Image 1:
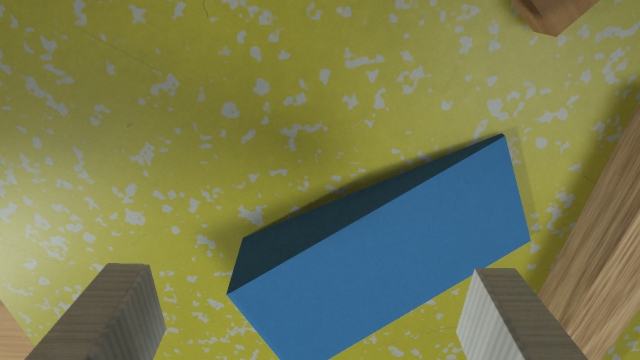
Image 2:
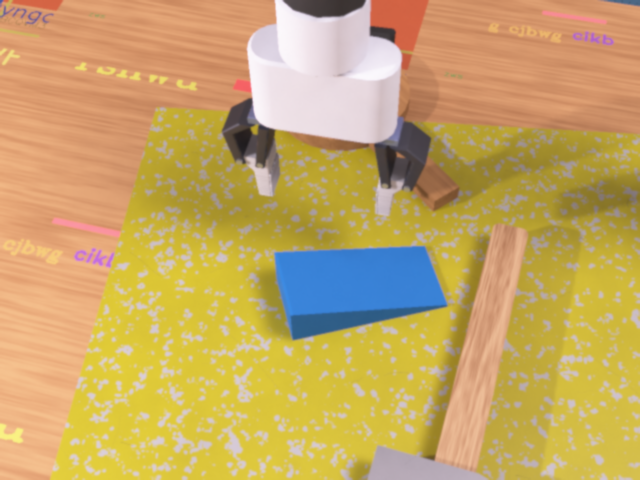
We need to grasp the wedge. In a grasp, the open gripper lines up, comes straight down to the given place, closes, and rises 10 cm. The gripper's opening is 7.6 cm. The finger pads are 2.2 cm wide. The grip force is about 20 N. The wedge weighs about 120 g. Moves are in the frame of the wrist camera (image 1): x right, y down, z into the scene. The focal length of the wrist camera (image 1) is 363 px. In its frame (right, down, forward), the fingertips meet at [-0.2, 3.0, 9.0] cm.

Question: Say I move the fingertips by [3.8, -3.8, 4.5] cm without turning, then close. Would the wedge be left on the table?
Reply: Yes

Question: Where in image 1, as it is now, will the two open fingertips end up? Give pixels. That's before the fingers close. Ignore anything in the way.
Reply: [315, 156] and [518, 160]

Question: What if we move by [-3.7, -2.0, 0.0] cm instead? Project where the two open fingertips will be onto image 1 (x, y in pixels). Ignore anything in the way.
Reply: [8, 215] and [315, 220]

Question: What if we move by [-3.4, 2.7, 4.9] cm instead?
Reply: [127, 326] and [326, 328]

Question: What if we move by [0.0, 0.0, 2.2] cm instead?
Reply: [191, 274] and [435, 277]
